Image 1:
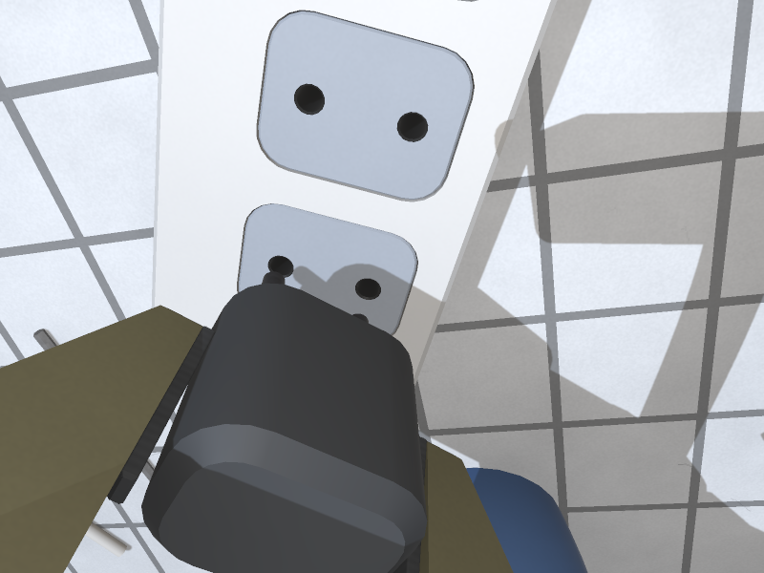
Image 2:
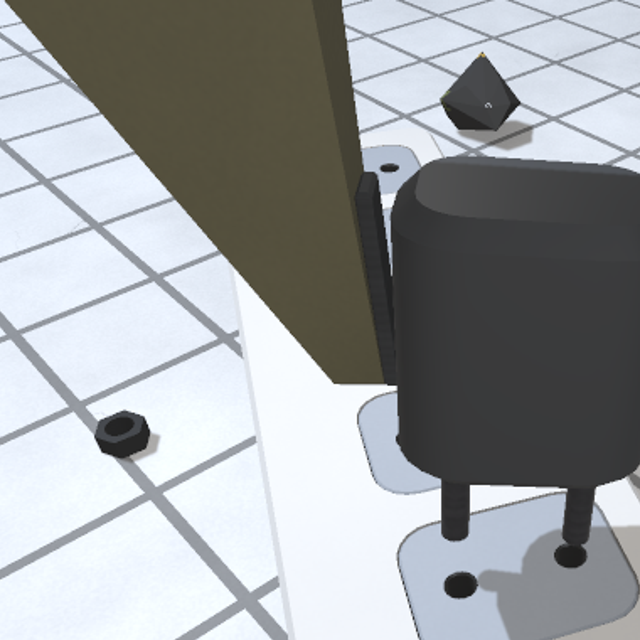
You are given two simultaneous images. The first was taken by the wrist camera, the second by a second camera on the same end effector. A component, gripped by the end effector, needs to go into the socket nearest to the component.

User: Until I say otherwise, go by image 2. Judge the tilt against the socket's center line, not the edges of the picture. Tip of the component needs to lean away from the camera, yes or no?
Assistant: Yes

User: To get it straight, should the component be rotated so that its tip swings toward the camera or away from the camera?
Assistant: Away from the camera

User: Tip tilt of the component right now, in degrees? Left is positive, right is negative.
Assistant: +4°

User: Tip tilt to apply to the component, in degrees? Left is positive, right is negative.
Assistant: -4°

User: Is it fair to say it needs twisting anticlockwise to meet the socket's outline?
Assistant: Yes

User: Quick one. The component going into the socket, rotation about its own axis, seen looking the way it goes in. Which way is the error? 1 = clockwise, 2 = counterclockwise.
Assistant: 1
